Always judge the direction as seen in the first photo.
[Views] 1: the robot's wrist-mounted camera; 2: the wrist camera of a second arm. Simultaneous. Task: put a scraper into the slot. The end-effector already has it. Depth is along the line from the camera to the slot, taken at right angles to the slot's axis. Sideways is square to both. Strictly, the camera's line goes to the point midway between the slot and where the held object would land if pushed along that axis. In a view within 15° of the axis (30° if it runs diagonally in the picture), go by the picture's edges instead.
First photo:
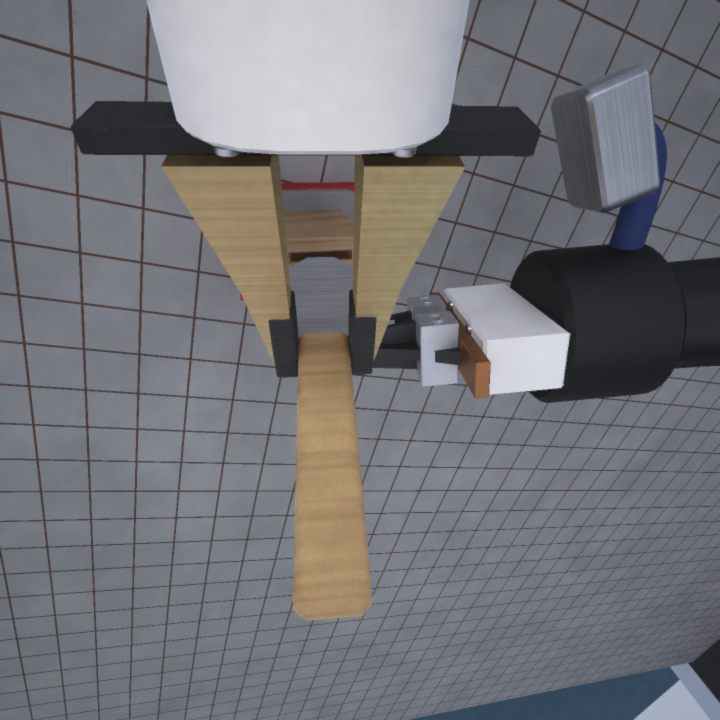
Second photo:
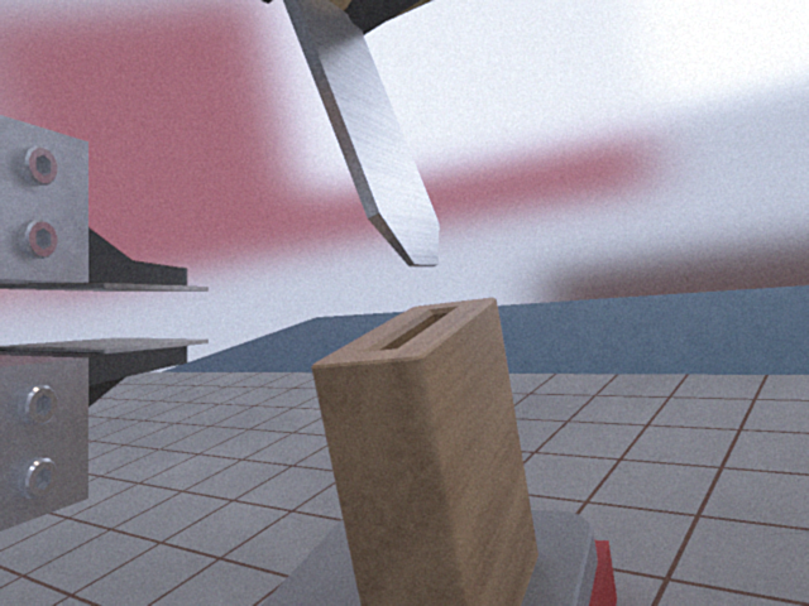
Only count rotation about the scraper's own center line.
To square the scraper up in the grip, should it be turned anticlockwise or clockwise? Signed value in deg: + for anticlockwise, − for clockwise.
0
